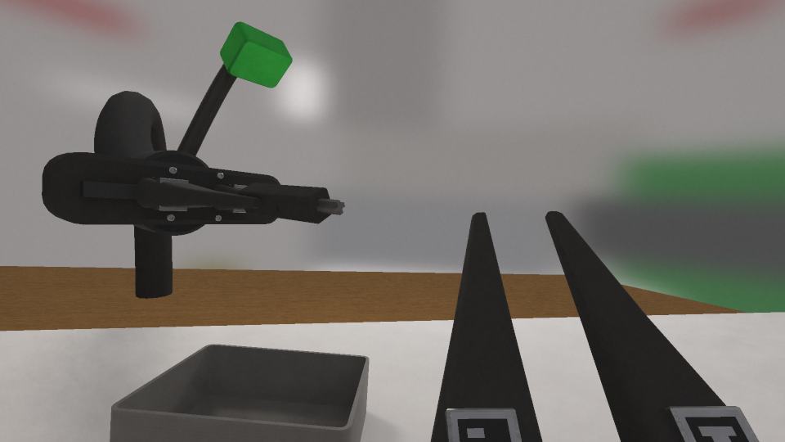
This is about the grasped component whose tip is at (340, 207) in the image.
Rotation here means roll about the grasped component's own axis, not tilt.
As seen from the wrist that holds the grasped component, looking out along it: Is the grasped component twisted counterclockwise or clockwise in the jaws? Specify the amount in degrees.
clockwise, 30 deg
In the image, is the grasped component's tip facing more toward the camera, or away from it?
toward
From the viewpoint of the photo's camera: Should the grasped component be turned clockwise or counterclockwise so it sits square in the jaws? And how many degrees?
clockwise, 30 deg
